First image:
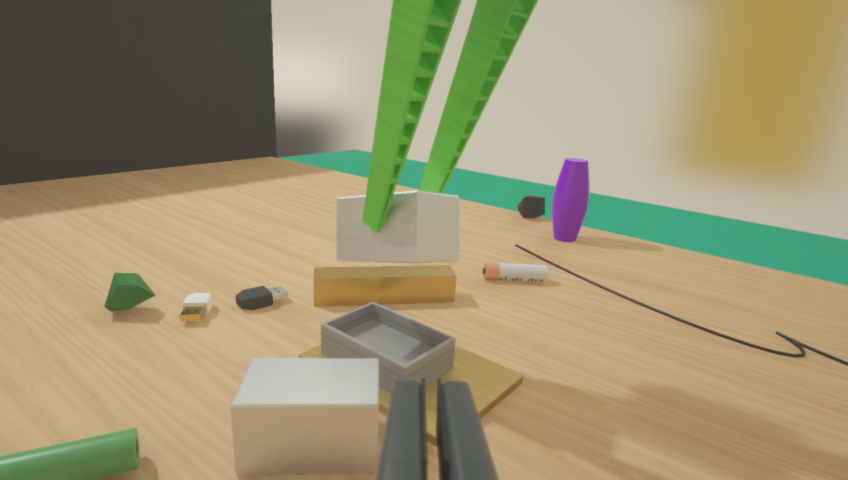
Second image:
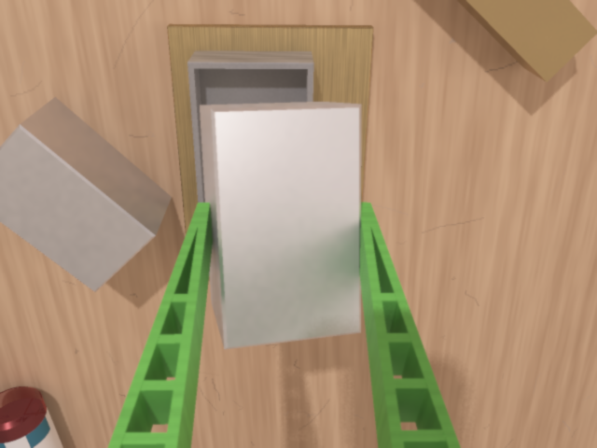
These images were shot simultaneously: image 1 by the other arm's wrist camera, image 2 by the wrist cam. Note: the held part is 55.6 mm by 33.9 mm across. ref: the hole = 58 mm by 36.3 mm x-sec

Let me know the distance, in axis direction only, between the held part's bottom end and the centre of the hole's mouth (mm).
38.5

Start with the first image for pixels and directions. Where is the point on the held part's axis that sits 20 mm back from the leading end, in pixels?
(396, 223)

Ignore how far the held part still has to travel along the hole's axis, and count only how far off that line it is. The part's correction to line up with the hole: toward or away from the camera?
Toward

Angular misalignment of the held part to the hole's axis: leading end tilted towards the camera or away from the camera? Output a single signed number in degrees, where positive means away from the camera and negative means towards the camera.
-19

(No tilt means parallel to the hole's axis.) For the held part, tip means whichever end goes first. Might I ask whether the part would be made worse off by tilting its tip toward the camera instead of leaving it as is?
Yes

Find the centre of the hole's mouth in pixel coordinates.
(387, 330)

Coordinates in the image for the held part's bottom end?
(397, 261)

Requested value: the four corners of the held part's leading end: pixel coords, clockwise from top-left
(338, 261), (381, 259), (457, 261), (417, 263)

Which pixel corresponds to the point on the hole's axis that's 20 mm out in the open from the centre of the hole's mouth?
(388, 296)

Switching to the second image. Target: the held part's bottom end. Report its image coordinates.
(265, 203)

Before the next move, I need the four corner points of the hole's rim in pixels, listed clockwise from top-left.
(193, 68), (307, 69), (304, 229), (205, 229)

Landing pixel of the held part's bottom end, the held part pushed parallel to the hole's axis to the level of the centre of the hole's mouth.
(268, 155)

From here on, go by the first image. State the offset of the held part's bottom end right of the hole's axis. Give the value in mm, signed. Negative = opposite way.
+3.6

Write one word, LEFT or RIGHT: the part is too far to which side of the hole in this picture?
RIGHT

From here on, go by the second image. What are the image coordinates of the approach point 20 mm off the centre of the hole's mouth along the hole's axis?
(250, 177)

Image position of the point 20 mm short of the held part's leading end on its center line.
(279, 217)

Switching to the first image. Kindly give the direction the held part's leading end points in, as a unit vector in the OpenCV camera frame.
[0.00, 1.00, -0.01]

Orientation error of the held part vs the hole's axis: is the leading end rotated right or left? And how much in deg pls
2° right

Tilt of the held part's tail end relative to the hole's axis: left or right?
left

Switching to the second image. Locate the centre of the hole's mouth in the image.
(253, 154)

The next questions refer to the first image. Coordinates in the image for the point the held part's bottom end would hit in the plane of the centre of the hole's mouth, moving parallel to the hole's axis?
(394, 327)
